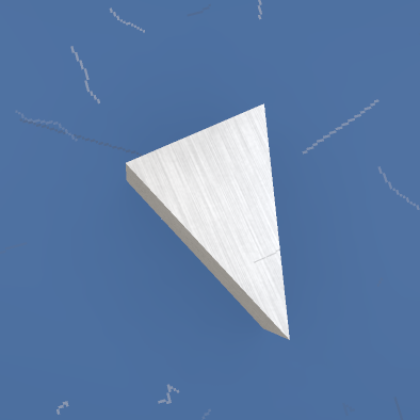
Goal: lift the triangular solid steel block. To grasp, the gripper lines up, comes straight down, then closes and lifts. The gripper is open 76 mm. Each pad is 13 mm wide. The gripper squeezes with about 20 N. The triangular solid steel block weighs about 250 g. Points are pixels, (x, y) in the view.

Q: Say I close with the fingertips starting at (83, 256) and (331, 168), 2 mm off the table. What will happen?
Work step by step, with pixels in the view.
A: Way in: clear.
The fingers overlap it by 29 mm from their tips.
Width at the pads: 28 mm
Once gripped, the pads press on it about 20° from head-on.
Weight: about 250 g
Center of mass: (217, 206), 1 mm horizontally from the middle of where it's gripped
The pads can hold that.
Answer: It's held firmly, and lifts cleanly.
